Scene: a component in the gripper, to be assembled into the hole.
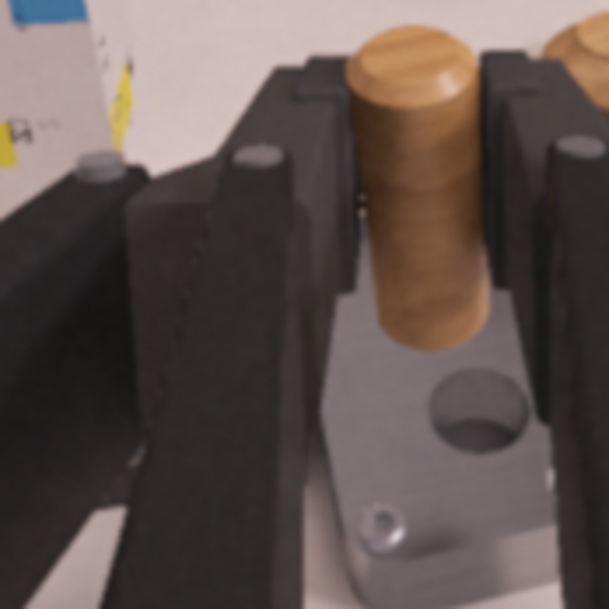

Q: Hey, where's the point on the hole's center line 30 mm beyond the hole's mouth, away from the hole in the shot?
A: [479, 276]

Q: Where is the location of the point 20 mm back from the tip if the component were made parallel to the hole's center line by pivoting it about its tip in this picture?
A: [430, 209]

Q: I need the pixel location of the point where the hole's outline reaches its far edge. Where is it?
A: [477, 367]

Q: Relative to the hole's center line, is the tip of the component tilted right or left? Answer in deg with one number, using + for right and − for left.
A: +3

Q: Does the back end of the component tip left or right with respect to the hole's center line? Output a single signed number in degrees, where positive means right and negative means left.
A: -3

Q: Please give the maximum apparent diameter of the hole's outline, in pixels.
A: 102

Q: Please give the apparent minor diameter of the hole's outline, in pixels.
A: 86

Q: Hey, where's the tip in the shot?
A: [433, 314]

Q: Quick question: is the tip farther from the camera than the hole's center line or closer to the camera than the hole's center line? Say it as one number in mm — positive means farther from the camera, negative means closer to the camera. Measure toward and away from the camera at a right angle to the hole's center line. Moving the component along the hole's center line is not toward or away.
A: -8.4

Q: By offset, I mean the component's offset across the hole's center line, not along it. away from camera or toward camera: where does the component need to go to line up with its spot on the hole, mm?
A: away from camera, 8.4 mm

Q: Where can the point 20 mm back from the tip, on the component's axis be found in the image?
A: [423, 211]

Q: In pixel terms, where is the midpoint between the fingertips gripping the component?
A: [419, 144]

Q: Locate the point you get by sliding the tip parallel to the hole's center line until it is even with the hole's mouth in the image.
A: [436, 454]

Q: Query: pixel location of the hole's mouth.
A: [478, 409]

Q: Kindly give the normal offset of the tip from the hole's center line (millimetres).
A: 10.9
